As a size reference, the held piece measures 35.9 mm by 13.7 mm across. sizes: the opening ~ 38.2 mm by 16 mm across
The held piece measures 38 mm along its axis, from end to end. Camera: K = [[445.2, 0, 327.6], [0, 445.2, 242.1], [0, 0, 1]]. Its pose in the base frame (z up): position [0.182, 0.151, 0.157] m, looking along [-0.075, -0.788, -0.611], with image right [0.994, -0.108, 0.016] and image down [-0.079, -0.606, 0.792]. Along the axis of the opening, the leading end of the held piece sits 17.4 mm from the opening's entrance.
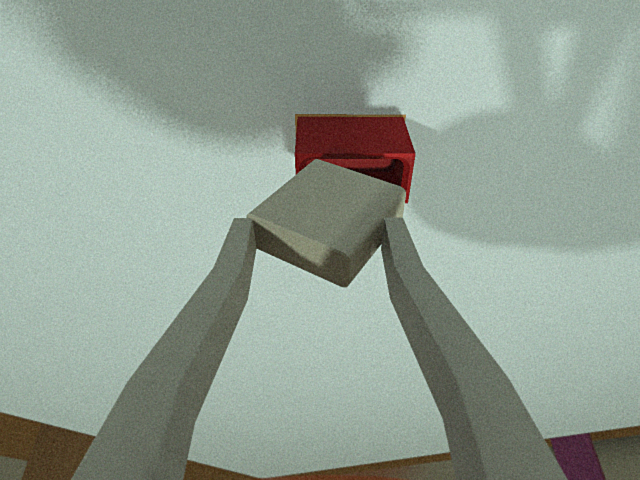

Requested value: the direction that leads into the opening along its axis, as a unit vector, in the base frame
[-0.02, -0.20, -0.98]
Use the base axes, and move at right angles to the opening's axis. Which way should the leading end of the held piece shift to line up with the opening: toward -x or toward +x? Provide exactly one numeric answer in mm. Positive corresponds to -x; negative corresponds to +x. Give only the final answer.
+0.7
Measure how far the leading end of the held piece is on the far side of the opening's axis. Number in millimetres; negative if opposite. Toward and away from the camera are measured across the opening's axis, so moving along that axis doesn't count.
-7.5
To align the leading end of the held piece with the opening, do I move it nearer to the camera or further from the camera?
further
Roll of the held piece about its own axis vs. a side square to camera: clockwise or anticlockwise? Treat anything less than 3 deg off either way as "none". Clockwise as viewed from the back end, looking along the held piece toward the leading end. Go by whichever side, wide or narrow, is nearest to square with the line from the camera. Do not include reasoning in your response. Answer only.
anticlockwise
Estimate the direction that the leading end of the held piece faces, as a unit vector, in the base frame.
[0.52, -0.22, -0.83]
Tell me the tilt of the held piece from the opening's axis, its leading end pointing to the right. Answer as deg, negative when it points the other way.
+33
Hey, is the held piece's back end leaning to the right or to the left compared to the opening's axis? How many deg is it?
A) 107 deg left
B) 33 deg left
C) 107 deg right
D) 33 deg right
B
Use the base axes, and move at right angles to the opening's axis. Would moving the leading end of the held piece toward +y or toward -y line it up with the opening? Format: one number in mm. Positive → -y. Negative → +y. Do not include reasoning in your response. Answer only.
+7.4
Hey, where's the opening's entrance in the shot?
(353, 179)
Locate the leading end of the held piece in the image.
(357, 188)
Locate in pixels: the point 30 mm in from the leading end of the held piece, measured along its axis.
(309, 236)
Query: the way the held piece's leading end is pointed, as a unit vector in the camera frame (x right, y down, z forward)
[0.53, -0.56, 0.64]
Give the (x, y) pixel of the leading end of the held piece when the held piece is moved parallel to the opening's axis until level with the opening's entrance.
(354, 162)
